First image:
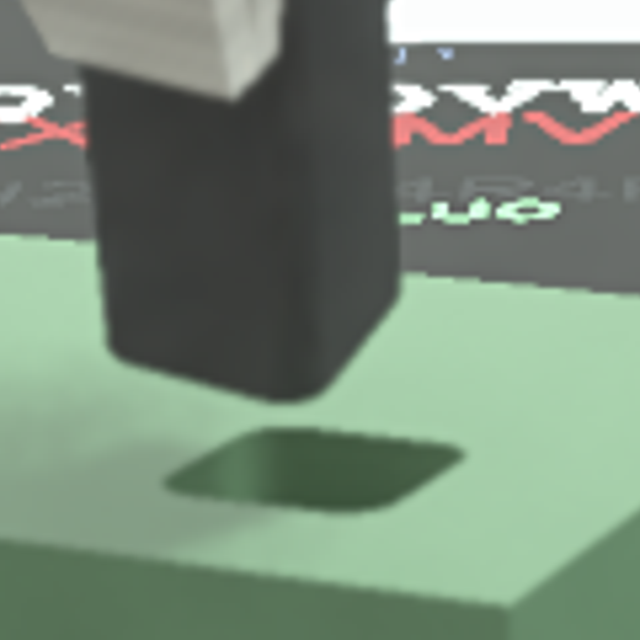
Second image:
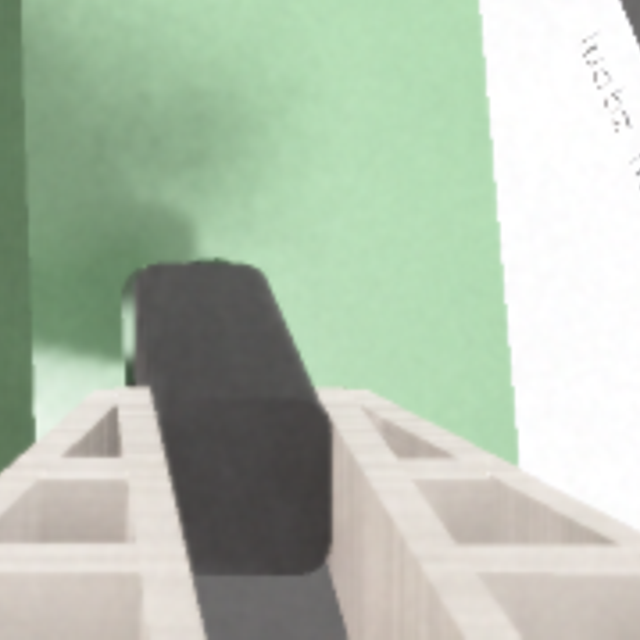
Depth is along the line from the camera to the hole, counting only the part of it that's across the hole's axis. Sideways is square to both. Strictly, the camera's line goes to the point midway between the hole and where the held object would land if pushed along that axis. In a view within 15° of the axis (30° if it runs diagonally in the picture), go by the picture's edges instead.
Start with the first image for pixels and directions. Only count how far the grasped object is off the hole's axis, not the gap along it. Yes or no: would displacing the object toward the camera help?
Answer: No
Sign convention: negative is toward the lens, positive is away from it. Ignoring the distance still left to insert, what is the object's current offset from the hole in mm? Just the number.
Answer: -1
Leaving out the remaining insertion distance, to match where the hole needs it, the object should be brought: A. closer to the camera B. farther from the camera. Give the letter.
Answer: B
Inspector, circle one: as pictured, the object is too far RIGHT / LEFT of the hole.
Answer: Left
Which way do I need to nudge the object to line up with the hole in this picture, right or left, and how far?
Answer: Right, 3 mm
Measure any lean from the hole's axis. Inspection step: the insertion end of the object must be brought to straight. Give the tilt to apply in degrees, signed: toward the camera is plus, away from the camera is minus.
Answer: 22°
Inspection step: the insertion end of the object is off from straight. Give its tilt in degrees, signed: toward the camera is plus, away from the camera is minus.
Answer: -22°
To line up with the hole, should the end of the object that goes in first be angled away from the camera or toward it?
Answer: toward
